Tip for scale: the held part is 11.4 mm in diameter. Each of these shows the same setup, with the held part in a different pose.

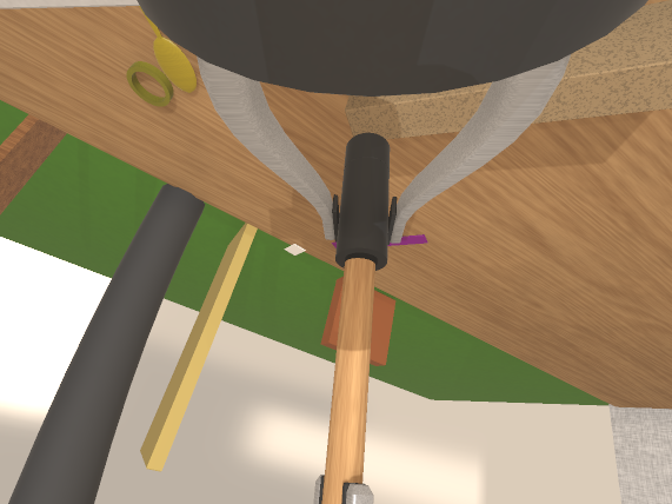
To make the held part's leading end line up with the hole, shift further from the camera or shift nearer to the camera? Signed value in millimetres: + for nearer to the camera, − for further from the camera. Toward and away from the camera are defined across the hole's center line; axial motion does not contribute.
0.4
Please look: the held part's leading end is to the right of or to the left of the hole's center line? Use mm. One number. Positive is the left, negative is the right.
0.3

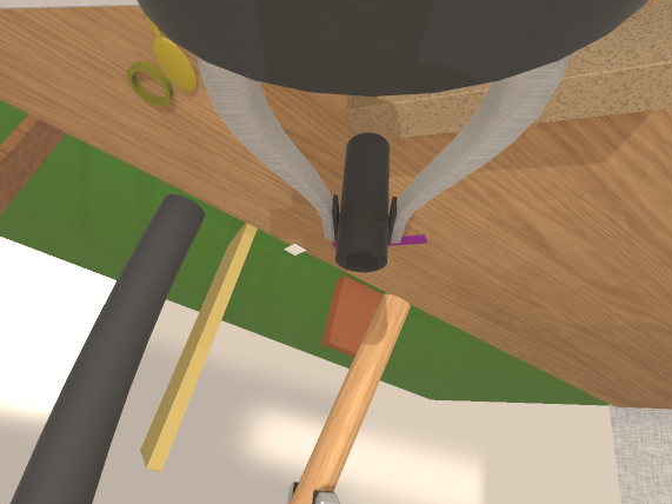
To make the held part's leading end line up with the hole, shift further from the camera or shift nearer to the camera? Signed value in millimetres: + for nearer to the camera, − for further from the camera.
11.5
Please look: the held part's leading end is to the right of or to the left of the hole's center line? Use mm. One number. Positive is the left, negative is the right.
-13.6

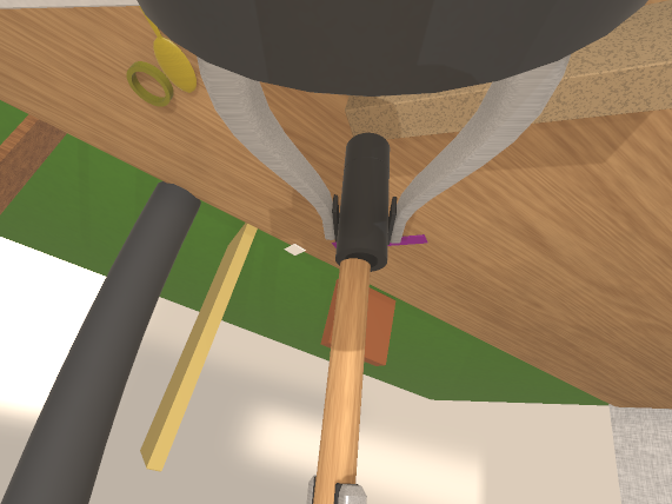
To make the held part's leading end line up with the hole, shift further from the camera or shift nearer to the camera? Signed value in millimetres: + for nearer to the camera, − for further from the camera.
2.2
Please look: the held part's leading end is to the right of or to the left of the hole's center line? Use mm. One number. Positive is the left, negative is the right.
2.0
